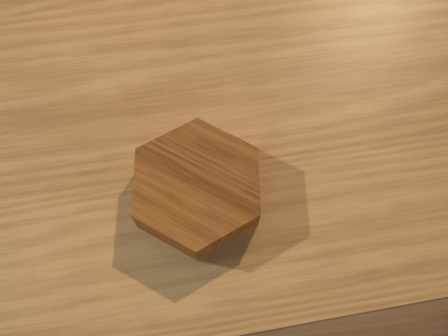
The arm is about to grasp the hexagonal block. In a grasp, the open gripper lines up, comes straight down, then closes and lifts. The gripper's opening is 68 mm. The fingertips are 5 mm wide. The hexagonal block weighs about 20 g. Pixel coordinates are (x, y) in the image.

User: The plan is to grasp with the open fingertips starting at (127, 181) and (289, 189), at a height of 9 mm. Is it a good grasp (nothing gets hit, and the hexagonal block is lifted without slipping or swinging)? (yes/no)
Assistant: yes
